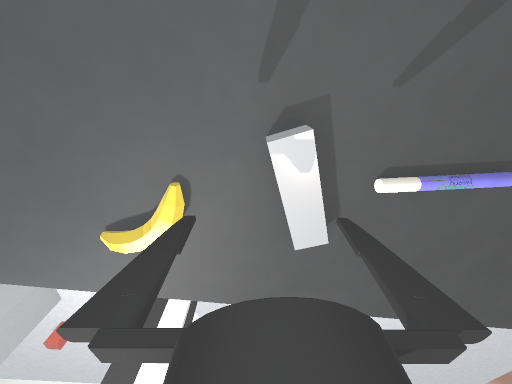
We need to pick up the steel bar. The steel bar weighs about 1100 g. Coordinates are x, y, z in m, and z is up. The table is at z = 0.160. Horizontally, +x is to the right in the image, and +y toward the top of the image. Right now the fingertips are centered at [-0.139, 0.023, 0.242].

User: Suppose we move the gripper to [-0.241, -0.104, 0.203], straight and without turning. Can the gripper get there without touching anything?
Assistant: Yes.

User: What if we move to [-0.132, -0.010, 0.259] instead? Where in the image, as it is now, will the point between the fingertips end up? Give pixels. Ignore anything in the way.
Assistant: [276, 268]

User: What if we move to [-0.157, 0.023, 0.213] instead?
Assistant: [243, 198]
